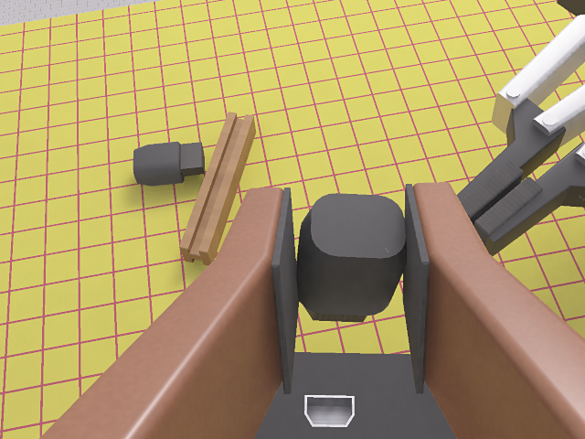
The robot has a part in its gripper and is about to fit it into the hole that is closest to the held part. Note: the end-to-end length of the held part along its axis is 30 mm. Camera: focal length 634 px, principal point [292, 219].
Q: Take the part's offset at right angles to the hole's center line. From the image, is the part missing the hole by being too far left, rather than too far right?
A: No
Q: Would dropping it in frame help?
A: No
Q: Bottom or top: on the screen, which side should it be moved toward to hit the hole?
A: top
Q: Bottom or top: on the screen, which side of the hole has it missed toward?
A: bottom
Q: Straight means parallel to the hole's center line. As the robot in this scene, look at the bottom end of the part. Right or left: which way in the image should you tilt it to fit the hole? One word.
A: right
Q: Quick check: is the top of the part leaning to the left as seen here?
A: No.
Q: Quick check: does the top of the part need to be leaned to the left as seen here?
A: Yes.
